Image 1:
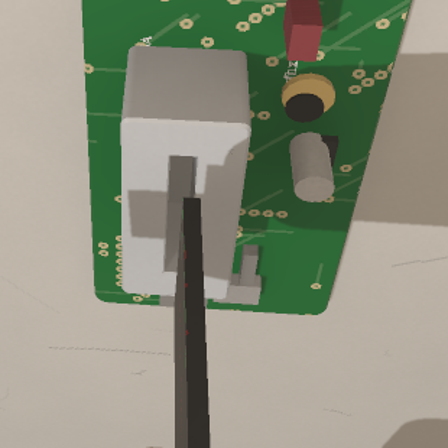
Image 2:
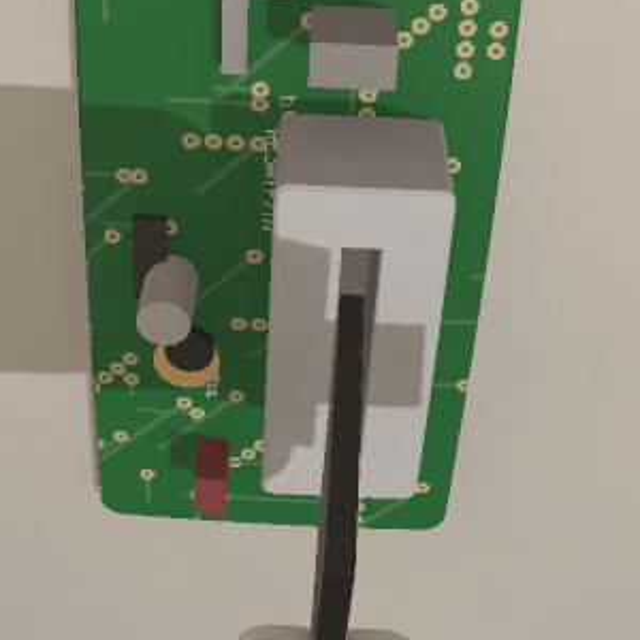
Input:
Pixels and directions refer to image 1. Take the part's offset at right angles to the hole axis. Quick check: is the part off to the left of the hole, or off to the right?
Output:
It's off to the right.
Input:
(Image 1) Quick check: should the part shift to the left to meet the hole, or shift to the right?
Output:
It should shift to the left.
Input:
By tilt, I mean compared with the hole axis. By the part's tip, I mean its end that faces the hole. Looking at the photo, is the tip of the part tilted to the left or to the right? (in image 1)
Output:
To the left.
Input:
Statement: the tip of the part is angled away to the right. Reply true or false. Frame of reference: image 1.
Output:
false
